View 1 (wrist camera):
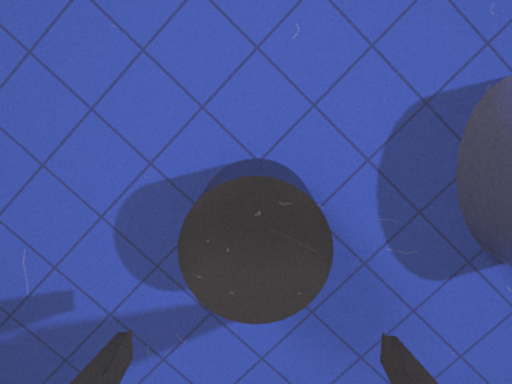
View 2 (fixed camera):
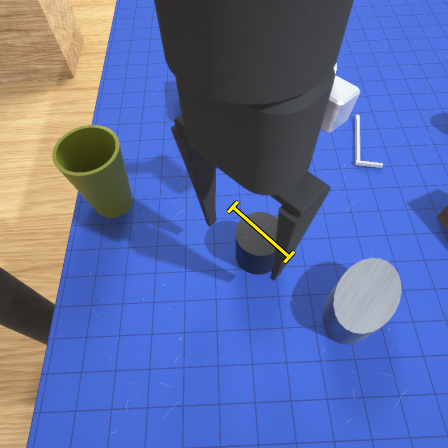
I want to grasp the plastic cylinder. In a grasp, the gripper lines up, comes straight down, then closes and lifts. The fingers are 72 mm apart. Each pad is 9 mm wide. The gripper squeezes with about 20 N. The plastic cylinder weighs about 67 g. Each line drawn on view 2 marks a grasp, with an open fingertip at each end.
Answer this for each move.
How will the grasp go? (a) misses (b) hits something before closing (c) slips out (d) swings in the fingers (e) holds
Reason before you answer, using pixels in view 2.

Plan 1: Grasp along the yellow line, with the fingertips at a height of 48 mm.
Open fingertips: (232, 207) and (289, 257)
Way in: clear.
Between the pads: nothing. They close 2 mm short of it.
Answer: a
